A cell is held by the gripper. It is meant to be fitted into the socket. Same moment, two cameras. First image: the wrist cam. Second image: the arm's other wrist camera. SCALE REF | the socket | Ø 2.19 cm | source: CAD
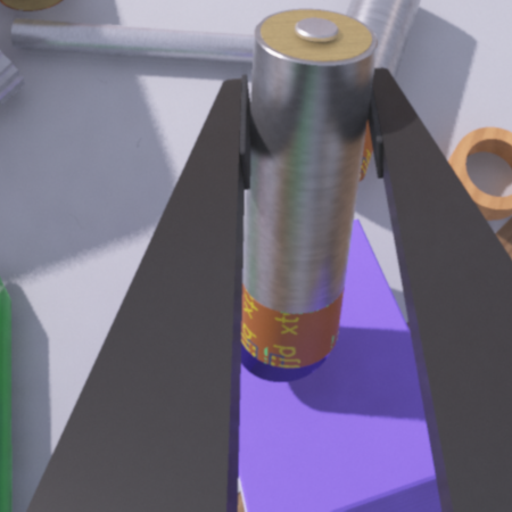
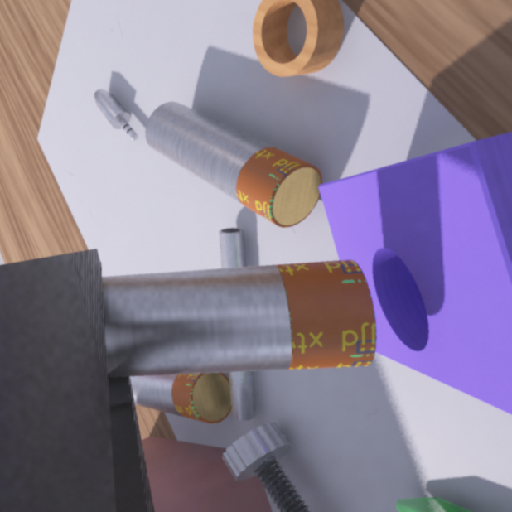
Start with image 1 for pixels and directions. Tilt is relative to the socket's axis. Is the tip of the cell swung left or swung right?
It's swung left.
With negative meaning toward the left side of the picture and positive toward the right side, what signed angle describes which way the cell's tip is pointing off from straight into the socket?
-8.7°
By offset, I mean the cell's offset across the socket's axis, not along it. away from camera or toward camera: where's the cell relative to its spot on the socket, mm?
toward camera, 5.4 mm
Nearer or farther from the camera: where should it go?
farther
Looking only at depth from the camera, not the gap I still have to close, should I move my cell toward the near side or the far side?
Toward the far side.
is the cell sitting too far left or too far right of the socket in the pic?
too far right
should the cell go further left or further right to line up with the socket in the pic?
further left
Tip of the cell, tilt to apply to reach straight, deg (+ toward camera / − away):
-5.6°
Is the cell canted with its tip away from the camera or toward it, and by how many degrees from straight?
Tip toward the camera, 5.6°
